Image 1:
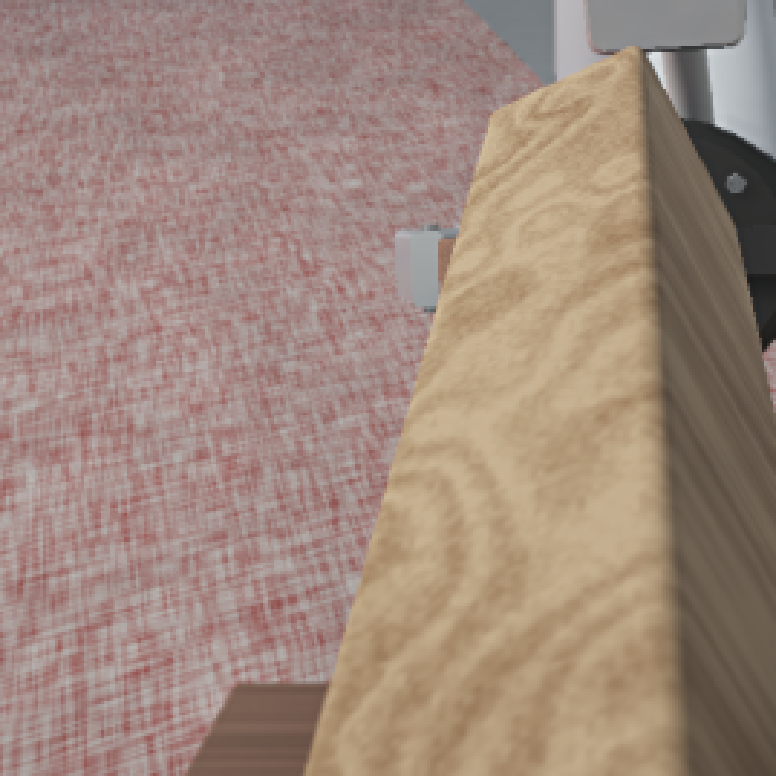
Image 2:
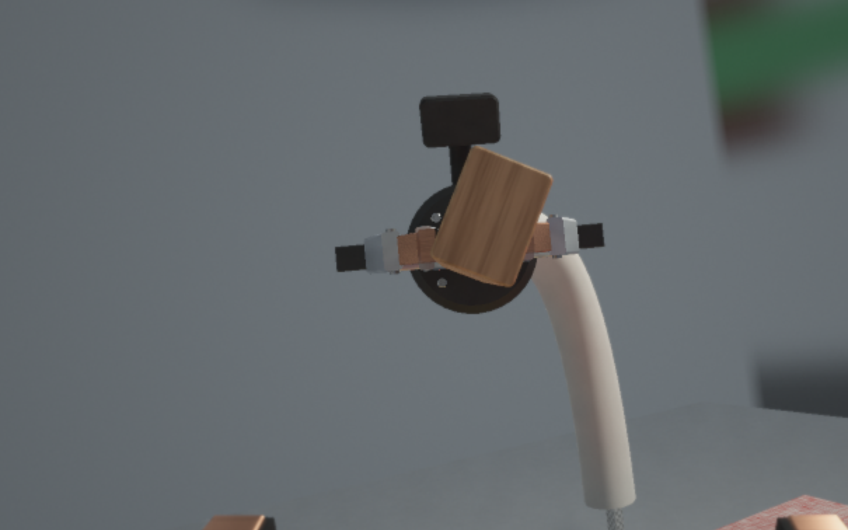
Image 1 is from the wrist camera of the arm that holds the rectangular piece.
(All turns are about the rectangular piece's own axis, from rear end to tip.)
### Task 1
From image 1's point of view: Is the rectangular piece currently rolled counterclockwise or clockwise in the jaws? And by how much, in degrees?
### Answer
counterclockwise, 26°
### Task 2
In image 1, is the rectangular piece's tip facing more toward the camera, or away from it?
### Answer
away
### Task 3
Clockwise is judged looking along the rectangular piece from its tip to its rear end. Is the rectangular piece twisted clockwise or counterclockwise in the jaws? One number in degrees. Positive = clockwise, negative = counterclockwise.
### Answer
26
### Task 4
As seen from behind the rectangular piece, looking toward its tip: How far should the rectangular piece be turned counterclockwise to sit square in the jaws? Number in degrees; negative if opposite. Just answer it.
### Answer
-26
